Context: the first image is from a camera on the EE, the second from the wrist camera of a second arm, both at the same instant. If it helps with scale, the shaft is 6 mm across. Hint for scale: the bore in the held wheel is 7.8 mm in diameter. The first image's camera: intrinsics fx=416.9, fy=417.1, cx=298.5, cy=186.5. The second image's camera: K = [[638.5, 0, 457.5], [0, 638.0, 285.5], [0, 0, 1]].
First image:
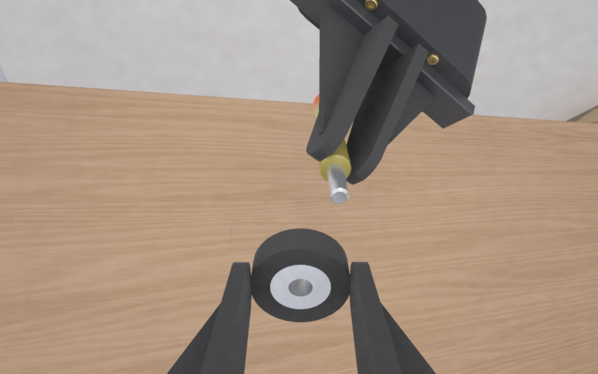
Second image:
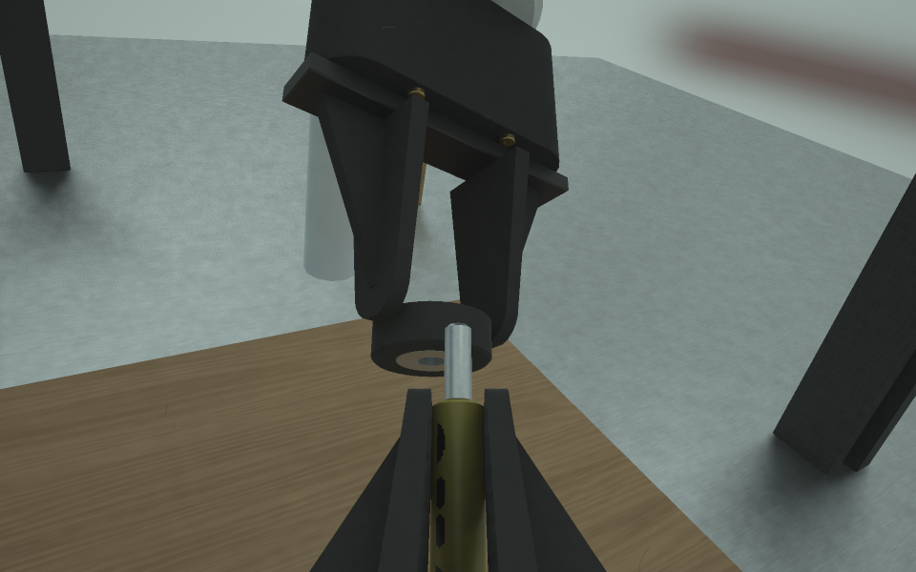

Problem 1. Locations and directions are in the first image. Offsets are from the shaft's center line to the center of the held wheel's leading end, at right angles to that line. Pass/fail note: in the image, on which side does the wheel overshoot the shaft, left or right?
Left

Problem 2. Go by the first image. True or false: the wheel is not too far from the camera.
False

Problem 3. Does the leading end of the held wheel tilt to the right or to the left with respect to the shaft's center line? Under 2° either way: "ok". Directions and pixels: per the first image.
ok
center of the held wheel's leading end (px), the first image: [300, 264]
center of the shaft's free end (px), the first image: [339, 197]
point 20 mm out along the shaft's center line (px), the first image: [345, 237]
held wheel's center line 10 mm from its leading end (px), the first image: [300, 285]
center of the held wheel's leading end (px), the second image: [431, 361]
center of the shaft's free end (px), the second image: [458, 326]
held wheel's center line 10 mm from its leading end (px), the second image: [432, 326]
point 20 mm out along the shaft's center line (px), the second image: [458, 246]
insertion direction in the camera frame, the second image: [0.00, 0.92, -0.39]
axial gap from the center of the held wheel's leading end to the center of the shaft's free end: 0.2 mm
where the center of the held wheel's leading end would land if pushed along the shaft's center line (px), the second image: [431, 362]
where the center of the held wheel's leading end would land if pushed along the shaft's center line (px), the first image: [300, 264]
